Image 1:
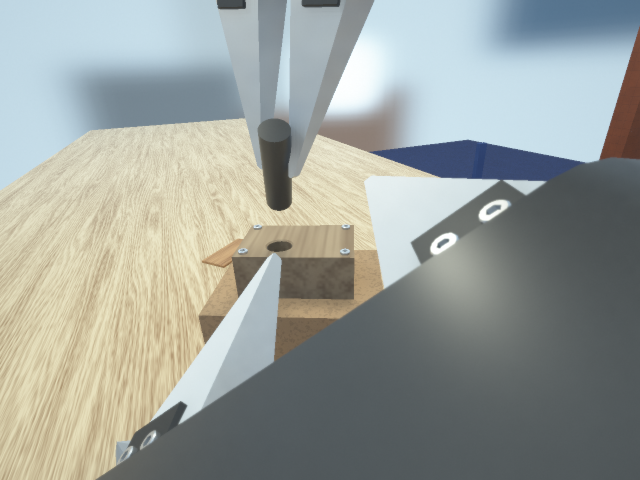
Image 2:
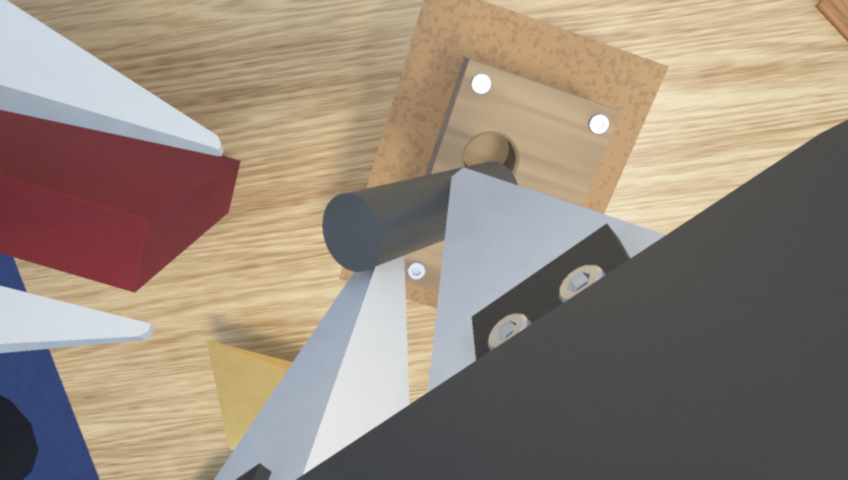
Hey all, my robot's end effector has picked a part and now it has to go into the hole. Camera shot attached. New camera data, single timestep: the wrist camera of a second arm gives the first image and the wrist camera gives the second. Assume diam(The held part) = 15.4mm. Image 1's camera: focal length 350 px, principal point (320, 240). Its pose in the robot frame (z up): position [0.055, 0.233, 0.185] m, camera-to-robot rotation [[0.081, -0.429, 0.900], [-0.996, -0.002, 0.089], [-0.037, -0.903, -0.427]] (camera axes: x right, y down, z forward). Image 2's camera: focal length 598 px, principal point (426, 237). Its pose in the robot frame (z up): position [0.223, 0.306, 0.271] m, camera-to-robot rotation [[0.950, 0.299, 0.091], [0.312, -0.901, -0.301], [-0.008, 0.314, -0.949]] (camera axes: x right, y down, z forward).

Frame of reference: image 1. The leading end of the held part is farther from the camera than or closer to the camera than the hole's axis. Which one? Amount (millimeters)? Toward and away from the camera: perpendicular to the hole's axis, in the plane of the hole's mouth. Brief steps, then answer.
Image 1: tip at (279, 200), hole at (279, 245)
Image 2: tip at (492, 190), hole at (490, 160)
Let g be the gap along the axis, d the offset away from image 1's camera, and s the offset to the right in image 1
s ≈ 2.4 mm
In image 1 it looks 26.8 mm out along the axis: 0.9 g + 0.43 d = 26.8
In image 2 it looks -3.0 mm across the axis (right is positive): 0.84 d - 0.54 s = -3.0
Solving: g = 30.7 mm, d = -2.0 mm
So: 2.0 mm closer

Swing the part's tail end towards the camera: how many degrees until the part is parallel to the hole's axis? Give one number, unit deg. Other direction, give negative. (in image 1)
-35
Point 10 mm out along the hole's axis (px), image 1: (278, 231)
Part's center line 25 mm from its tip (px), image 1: (277, 172)
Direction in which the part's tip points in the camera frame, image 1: [-0.06, 0.49, 0.87]
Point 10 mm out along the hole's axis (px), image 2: (493, 166)
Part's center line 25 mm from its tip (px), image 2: (438, 206)
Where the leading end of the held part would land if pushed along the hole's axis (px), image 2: (482, 167)
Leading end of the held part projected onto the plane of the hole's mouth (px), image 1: (283, 246)

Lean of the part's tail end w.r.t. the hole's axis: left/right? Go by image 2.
Left

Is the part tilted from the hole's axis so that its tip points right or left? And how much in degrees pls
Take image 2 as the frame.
35° right
